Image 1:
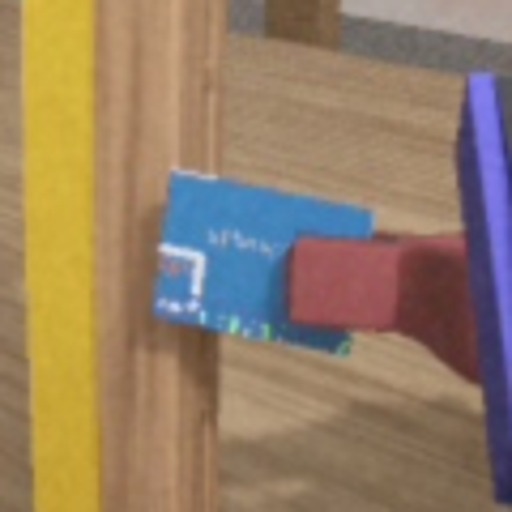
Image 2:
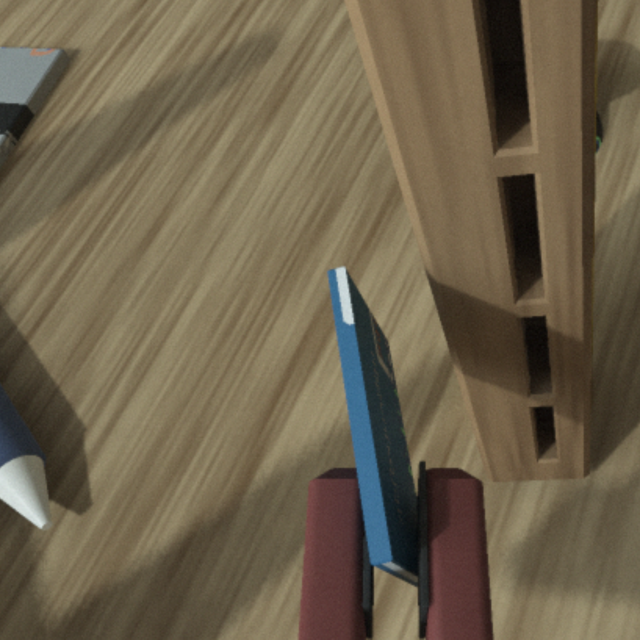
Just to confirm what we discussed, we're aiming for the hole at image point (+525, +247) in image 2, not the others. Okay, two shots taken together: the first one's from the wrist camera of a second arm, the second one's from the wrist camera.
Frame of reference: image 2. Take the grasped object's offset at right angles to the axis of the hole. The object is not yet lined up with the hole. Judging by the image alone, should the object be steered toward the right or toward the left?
Toward the right
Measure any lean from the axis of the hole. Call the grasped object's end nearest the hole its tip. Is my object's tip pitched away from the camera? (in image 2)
No.
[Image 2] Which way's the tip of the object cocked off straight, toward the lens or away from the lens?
Toward
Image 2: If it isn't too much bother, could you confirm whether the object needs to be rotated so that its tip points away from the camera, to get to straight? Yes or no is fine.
Yes
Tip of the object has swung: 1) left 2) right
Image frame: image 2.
1
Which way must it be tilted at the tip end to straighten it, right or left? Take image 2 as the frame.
right
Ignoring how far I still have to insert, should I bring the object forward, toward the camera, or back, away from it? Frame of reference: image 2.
I should bring it forward.
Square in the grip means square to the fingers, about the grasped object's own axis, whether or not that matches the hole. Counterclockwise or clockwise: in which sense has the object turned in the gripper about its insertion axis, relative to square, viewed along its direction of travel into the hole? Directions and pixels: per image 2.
Counterclockwise
